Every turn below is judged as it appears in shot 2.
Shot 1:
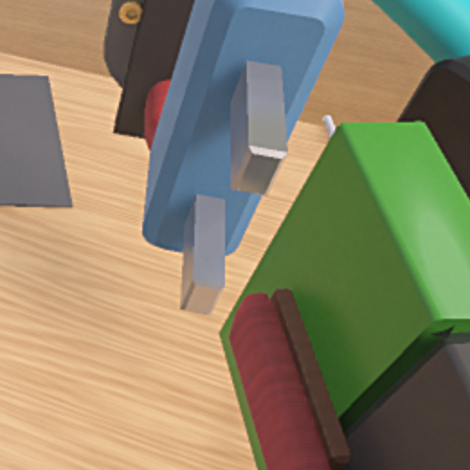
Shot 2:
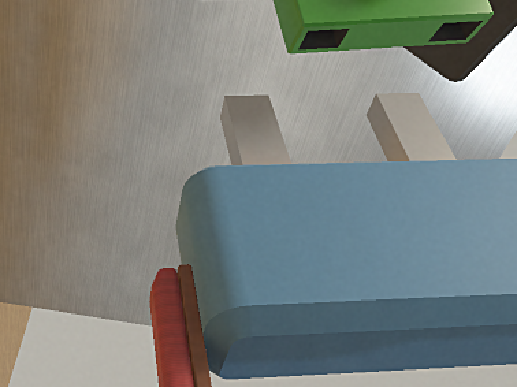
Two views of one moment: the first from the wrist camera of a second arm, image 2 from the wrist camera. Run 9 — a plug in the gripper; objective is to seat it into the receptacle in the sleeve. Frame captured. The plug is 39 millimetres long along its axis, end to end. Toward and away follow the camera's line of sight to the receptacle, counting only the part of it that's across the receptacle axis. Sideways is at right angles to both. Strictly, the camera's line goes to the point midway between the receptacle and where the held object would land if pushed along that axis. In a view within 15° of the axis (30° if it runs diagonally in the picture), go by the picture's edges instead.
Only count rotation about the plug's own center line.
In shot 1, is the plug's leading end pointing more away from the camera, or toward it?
toward
